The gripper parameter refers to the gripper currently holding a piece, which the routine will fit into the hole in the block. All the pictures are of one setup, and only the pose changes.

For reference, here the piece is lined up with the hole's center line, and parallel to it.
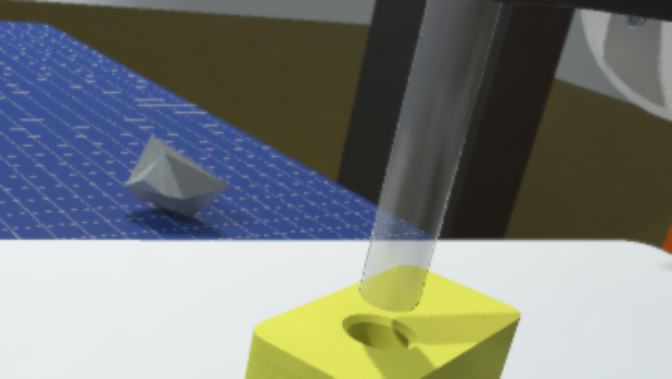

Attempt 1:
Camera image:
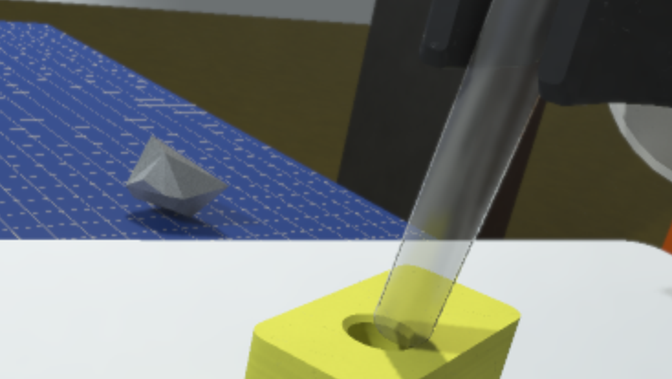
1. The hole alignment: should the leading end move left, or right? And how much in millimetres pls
Left, 4 mm

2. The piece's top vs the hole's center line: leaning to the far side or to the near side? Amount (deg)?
Near side, 17°

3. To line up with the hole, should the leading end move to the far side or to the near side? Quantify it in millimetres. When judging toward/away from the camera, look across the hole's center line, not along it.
Near side, 1 mm
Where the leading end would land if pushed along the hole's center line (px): [399, 334]

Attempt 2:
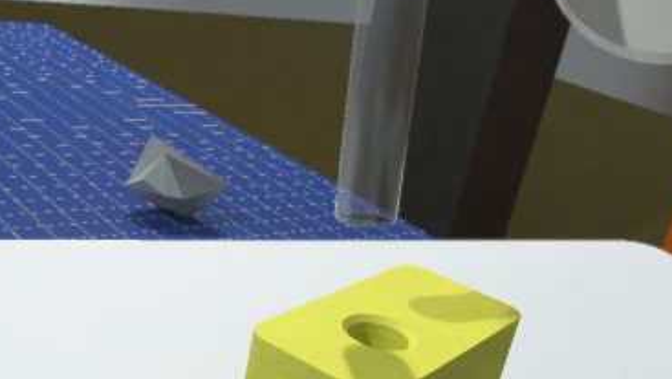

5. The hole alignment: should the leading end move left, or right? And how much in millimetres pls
Right, 7 mm

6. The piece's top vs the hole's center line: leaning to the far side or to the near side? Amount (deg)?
Far side, 4°

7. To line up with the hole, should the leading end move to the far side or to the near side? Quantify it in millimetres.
Near side, 4 mm
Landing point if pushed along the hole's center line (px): [343, 312]

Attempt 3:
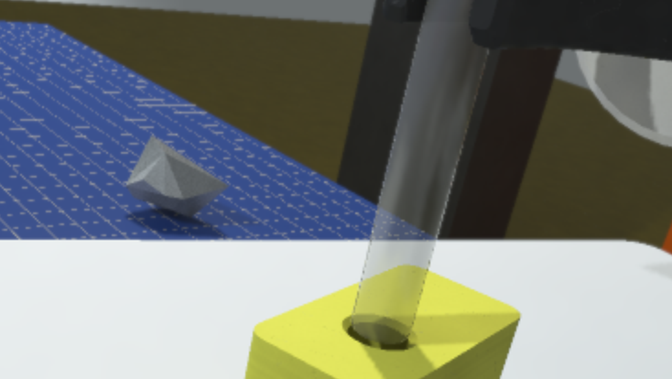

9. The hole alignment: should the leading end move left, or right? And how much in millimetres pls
0 mm

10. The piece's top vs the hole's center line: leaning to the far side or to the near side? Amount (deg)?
0°

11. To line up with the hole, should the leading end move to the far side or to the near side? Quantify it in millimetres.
0 mm
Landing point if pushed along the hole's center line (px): [379, 331]

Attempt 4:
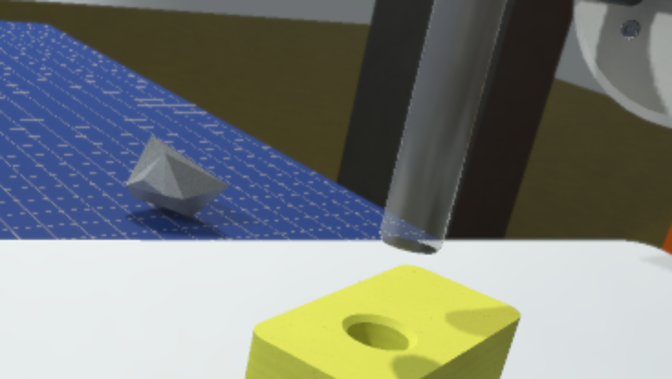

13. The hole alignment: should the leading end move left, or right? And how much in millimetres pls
Left, 1 mm

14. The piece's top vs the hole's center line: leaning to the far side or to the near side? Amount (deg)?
Far side, 7°

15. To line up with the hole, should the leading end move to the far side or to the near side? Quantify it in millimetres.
Near side, 3 mm
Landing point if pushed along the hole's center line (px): [387, 327]

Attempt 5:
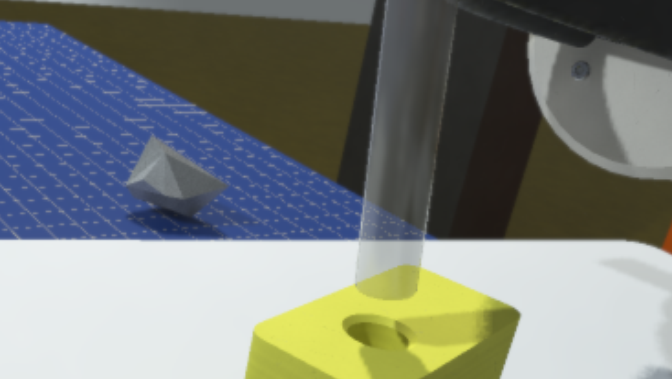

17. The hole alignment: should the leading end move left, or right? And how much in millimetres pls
Right, 1 mm

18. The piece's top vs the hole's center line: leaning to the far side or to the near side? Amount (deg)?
Far side, 3°

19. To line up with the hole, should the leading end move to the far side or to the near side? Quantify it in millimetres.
Far side, 2 mm
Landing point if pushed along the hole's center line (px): [374, 334]

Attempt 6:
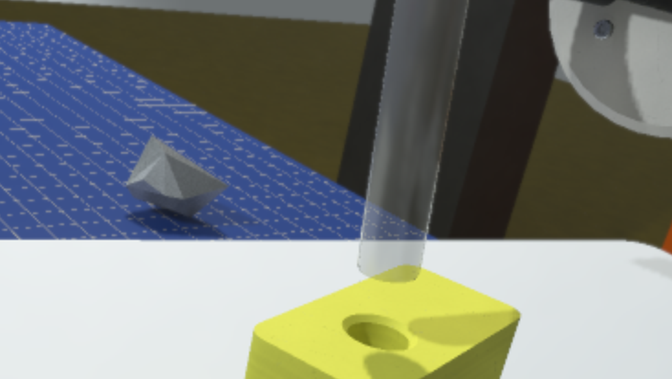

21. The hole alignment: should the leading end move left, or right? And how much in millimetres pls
Right, 1 mm

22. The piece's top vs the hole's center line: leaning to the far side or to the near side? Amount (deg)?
Far side, 3°

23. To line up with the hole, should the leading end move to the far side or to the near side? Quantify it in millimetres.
Far side, 2 mm
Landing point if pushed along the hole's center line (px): [371, 334]

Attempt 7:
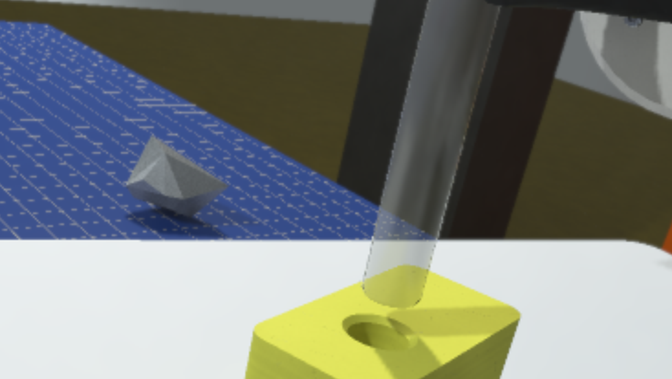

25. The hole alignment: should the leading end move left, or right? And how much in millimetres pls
0 mm

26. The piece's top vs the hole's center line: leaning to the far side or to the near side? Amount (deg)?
0°

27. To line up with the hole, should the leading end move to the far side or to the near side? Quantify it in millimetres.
Near side, 4 mm
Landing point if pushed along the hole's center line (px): [383, 323]
